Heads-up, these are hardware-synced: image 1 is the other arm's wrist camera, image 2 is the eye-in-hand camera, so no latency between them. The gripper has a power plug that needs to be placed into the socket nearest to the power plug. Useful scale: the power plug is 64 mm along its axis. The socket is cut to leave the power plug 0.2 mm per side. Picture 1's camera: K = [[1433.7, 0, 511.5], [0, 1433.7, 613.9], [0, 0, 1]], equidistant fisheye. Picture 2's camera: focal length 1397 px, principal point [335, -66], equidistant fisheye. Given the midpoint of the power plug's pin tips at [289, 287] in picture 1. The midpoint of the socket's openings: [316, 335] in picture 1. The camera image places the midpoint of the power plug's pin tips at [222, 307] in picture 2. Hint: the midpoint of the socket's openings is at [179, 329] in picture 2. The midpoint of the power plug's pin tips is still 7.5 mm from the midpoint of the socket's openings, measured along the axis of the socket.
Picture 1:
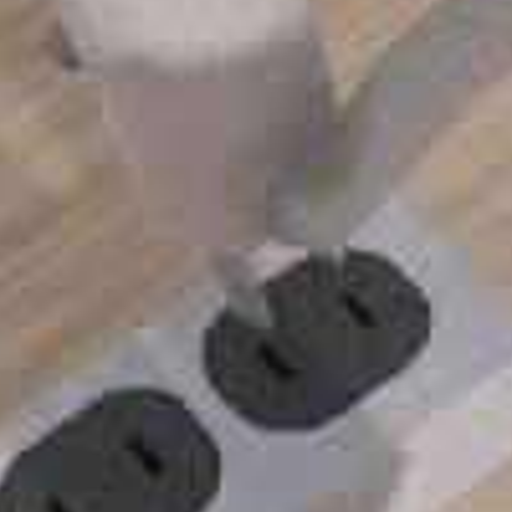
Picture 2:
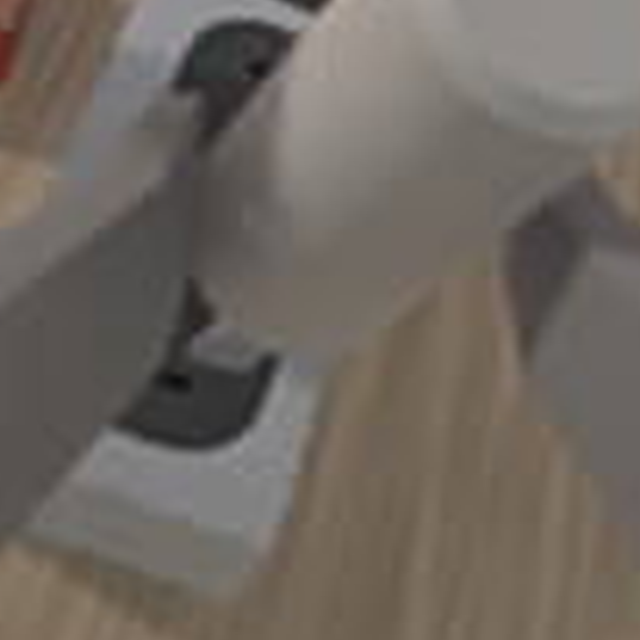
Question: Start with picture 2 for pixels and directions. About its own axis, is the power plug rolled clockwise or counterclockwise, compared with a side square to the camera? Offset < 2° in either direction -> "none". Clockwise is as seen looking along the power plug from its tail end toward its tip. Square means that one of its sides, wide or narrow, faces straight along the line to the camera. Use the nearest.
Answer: Counterclockwise

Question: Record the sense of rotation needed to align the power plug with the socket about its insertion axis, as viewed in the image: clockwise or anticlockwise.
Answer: clockwise

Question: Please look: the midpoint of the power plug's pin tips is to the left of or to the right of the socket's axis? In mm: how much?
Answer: 3.3 mm right

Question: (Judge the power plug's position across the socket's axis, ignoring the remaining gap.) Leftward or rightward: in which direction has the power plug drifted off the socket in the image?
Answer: Rightward

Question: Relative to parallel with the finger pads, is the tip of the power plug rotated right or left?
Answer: Left

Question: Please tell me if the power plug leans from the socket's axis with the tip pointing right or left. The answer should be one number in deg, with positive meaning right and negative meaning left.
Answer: -11

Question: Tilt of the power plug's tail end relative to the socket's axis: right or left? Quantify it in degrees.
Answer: 11° right
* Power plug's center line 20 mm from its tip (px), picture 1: [245, 166]
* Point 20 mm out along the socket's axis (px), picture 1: [292, 238]
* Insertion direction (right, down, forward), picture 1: [0.02, 0.39, 0.92]
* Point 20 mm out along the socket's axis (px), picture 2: [214, 245]
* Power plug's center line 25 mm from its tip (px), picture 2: [323, 210]
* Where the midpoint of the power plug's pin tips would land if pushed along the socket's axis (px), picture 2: [209, 336]
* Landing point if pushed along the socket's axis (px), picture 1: [298, 321]

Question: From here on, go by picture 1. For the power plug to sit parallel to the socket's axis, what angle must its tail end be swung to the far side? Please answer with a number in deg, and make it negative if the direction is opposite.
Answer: -10

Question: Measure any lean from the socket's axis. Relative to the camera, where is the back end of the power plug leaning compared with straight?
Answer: Away from the camera

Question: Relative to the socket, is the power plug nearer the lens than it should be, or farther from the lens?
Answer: Farther

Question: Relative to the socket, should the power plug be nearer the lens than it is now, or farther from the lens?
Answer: Nearer
